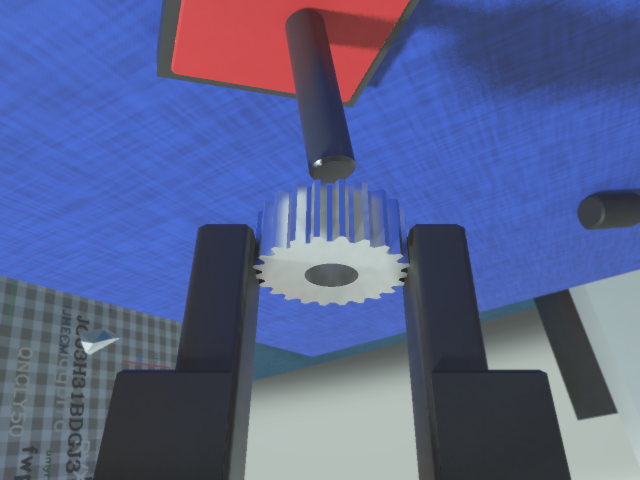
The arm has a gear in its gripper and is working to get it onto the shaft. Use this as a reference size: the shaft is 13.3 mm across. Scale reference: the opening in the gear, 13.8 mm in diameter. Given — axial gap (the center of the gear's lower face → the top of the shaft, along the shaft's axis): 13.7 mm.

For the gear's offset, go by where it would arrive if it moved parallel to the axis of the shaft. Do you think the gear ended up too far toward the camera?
No
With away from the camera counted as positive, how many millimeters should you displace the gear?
-3.3 mm
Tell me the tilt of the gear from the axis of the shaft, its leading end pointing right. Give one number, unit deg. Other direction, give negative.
9
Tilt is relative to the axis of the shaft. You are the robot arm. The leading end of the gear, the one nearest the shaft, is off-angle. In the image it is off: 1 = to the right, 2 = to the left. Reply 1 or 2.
1
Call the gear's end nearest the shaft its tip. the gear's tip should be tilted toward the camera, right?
yes
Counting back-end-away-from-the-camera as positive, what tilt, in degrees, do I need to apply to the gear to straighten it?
5 degrees
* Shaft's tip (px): (333, 172)
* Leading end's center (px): (331, 223)
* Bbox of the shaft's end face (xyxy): [313, 160, 352, 183]
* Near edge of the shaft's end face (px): (331, 161)
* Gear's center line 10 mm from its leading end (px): (331, 255)
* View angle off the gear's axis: 58°
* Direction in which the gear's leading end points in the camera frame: [0.00, -0.86, 0.51]
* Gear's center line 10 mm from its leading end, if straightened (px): (337, 256)
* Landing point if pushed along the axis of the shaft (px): (323, 180)
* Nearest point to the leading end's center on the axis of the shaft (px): (341, 215)
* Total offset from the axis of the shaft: 0.0046 m
